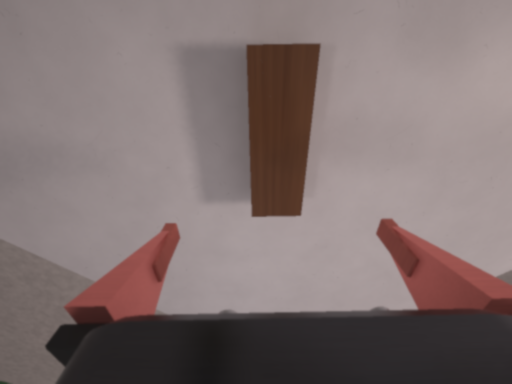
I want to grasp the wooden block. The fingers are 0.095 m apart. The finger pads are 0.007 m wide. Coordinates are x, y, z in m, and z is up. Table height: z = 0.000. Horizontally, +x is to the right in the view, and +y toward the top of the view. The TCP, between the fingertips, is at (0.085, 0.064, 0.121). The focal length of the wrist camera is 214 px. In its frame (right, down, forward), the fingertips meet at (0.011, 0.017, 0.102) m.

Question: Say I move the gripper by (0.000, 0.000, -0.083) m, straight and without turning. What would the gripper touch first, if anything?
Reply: Nothing
